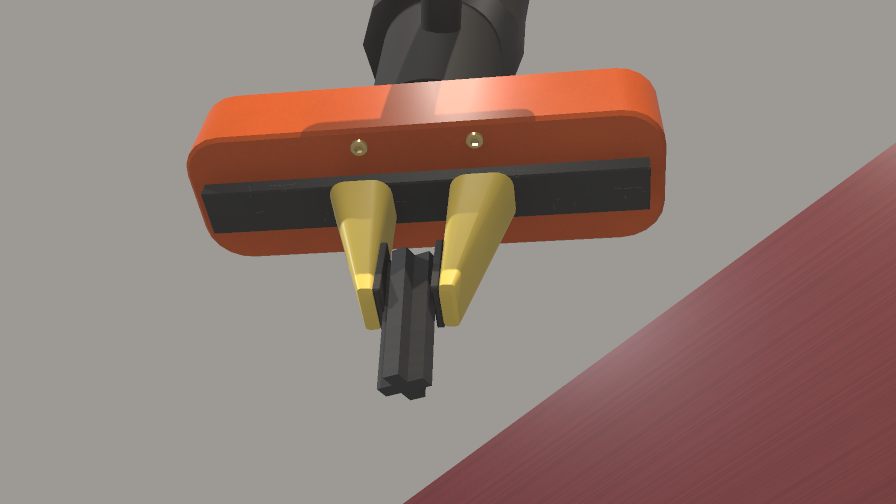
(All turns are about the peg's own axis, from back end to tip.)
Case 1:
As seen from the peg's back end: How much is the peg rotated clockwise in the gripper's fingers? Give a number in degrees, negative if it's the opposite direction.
21
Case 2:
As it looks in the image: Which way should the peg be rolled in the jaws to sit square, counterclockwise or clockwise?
clockwise
